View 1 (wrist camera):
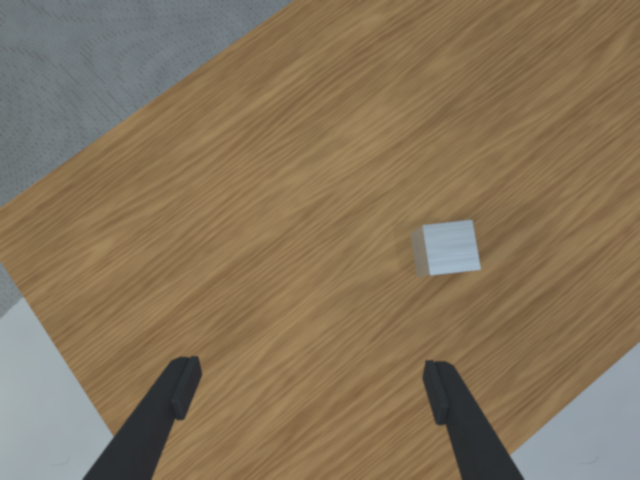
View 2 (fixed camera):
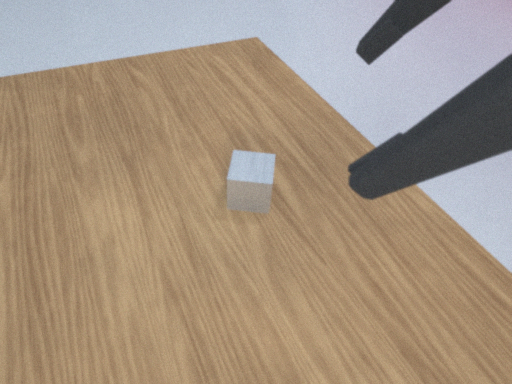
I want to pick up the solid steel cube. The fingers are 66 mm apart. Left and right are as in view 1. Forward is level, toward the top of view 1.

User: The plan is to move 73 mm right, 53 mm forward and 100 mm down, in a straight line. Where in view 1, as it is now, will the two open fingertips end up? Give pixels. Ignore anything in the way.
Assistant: (384, 237) and (495, 238)

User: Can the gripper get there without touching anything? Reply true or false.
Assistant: true

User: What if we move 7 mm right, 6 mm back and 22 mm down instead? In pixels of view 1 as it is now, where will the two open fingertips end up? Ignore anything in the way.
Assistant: (242, 367) and (427, 370)

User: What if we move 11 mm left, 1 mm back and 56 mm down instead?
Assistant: (220, 341) and (365, 343)

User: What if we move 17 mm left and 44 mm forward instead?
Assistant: (155, 220) and (363, 222)

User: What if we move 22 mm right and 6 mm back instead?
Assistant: (274, 385) and (499, 389)
